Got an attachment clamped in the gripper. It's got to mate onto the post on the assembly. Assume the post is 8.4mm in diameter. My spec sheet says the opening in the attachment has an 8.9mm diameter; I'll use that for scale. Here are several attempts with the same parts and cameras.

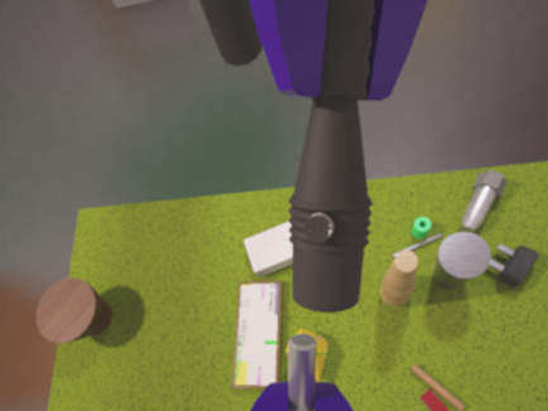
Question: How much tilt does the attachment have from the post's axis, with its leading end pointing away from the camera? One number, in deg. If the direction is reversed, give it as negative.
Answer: -1
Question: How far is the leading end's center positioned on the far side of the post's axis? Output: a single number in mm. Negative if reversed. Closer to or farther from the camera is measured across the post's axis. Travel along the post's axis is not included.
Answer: +6.1
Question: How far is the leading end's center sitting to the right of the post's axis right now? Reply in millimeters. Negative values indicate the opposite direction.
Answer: +6.3

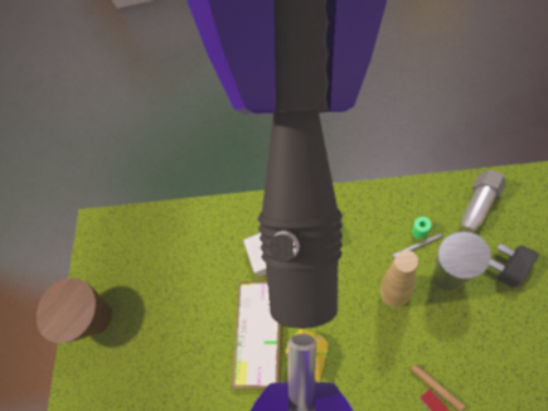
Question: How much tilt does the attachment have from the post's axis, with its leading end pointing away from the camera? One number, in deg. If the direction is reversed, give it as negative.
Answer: -1
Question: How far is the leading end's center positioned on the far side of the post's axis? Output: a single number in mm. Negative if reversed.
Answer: +2.4
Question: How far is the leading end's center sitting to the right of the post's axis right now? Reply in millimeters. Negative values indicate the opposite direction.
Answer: +0.1

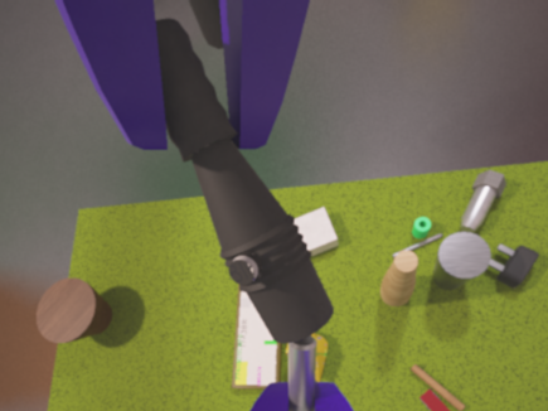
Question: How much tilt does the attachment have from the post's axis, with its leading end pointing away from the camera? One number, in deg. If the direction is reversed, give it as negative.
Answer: -4
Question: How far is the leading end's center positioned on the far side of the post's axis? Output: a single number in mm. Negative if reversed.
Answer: +0.2
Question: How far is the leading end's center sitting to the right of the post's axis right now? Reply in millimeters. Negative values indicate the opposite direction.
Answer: -0.1

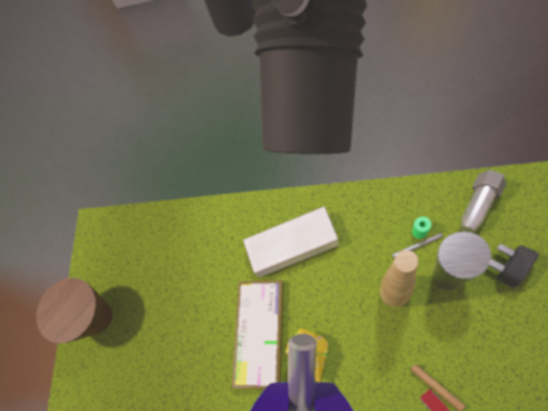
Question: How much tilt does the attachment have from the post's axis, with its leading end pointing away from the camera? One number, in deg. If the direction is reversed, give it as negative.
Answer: 0
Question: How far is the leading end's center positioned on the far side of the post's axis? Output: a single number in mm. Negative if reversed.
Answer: 0.0
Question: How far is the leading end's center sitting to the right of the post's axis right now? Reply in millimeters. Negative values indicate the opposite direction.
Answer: 0.0
